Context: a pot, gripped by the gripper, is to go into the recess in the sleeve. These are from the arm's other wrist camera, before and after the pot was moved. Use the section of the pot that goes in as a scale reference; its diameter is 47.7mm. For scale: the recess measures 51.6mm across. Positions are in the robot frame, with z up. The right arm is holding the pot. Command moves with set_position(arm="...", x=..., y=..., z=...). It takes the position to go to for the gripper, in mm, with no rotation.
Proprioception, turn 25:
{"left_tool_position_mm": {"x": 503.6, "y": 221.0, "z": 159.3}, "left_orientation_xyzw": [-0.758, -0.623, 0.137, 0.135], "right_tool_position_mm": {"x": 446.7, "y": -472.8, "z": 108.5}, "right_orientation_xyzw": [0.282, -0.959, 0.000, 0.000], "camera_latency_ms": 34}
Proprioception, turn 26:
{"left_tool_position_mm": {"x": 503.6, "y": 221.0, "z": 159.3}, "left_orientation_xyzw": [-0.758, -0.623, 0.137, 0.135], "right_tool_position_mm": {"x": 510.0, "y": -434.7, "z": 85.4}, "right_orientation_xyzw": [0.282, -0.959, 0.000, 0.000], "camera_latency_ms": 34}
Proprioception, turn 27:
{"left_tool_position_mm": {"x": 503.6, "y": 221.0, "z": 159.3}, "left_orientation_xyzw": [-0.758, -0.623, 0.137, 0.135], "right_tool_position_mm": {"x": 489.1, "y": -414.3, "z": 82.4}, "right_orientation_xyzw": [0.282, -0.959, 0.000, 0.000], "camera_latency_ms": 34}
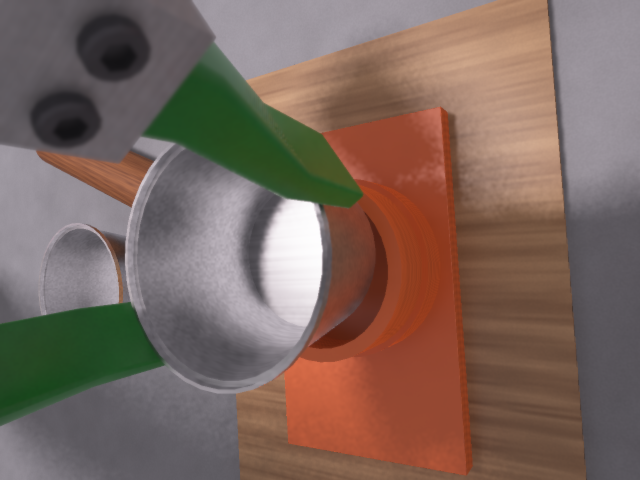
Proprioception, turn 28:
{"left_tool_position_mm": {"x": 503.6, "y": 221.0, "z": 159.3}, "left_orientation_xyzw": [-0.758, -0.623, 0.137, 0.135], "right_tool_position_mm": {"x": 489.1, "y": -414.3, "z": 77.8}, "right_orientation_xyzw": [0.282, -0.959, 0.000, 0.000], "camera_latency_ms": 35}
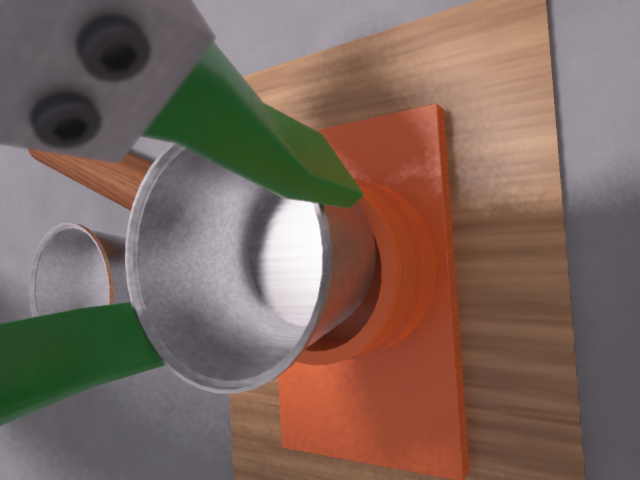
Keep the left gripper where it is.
set_position(arm="left", x=503.6, y=221.0, z=159.3)

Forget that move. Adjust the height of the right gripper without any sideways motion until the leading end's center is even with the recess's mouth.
set_position(arm="right", x=489.1, y=-414.3, z=76.5)

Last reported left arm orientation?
[-0.758, -0.623, 0.137, 0.135]
